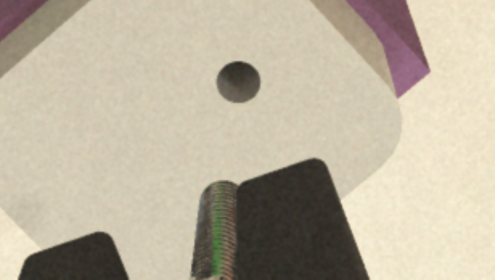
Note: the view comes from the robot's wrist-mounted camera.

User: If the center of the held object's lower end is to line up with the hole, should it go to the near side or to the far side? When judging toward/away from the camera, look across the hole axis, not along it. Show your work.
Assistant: Tip at (223,201), hole at (238,82)
Gap along the axis ≈ 39.0 mm
Pushed straight in, it lands at (223,67)
Its miss has a component of 15.1 px to the near side
Scale that way ≈ 7.57 px/mm
Offset = 15.1 / 7.57 = 2.0 mm
Answer: Far side
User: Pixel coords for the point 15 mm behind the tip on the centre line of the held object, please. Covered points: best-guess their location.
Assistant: (217,270)
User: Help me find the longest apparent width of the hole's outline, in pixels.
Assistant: 44 px
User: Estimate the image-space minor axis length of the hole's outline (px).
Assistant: 42 px
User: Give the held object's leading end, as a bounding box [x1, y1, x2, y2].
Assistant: [200, 179, 247, 223]
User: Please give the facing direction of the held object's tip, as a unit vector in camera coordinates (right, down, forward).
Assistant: [0.04, -0.20, 0.98]
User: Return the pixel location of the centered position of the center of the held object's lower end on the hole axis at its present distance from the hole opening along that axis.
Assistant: (241,219)
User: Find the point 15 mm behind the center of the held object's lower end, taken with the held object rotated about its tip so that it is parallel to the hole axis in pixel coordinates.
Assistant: (223,270)
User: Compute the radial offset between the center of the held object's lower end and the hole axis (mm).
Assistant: 2.7 mm
